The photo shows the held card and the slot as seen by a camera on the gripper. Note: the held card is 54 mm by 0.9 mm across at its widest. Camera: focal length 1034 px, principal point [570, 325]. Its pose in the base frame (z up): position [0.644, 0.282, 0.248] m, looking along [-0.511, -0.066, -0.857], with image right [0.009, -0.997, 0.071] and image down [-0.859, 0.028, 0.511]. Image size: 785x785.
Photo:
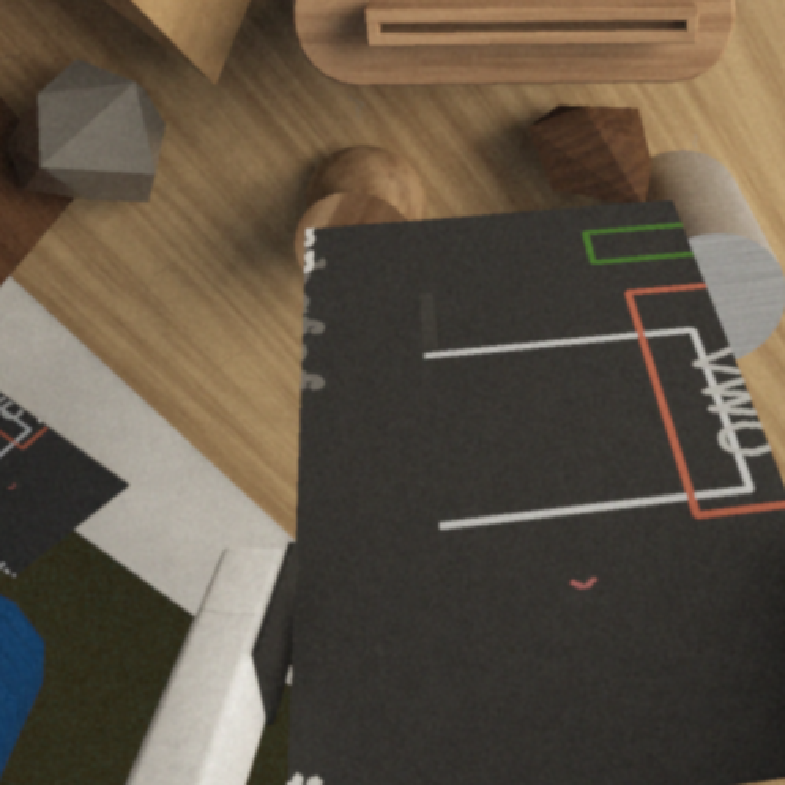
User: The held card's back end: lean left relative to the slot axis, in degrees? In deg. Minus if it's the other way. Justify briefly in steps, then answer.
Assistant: Tip at [493, 215]
50 mm back along its center line: [542, 483]
If it were straight, that would be at [496, 413]
The difference has a component of 38.8 px right
At about 9.17 px/mm, that's 38.8 / 9.17 = 4.2 mm
Its back end leans asin(4.2 / 50) = 5° that way, so its tip points left
=> -5
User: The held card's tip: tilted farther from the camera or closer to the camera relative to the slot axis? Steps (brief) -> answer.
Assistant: If it were straight, the held card would be seen about 25° from end-on
It's seen about 38° from end-on
Its back end leans 38 - 25 = 13° farther from the camera, so its tip points closer to the camera
=> Closer
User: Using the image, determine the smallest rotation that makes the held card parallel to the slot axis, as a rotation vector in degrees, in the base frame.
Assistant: [-6, 13, 0]
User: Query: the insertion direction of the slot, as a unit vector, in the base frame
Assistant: [0.00, 0.00, -1.00]
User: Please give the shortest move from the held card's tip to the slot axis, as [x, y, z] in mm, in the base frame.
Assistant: [15.3, -7.9, 0.0]
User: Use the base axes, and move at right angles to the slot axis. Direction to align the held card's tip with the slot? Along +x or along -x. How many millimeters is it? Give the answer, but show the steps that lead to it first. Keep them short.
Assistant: Move right ≈ 8.8 mm, along [0.05, -1.00, 0.00]
Move farther from the camera ≈ -14.8 mm, along [-1.00, -0.05, 0.00]
x: 8.8 × 0.05 + -14.8 × -1.0 = 15.2 mm
=> +x, 15.2 mm
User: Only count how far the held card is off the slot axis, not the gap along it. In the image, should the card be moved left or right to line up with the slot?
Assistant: Right
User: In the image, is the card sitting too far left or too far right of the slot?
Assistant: Left
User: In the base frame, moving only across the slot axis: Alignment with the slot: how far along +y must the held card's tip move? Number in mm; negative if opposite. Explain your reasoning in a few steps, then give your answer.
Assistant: Move right ≈ 8.8 mm, along [0.05, -1.00, 0.00]
Move farther from the camera ≈ -14.8 mm, along [-1.00, -0.05, 0.00]
y: 8.8 × -1.0 + -14.8 × -0.05 = -8.1 mm
=> -8.1
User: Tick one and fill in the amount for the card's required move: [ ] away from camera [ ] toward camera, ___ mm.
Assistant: Toward camera, 14.8 mm
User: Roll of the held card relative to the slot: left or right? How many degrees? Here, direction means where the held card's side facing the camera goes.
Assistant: Left, 1°
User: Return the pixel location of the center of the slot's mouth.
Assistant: [533, 27]
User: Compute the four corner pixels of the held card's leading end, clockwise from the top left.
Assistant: [315, 227], [663, 199], [662, 204], [316, 232]
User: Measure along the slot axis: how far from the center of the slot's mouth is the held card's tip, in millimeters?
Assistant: Hard to tell from nearly end-on: roughly 35 to 55 mm. A look from the side would settle it.
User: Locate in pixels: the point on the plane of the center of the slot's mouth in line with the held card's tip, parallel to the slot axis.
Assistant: [491, 110]
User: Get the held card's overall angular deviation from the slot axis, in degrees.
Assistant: 14°
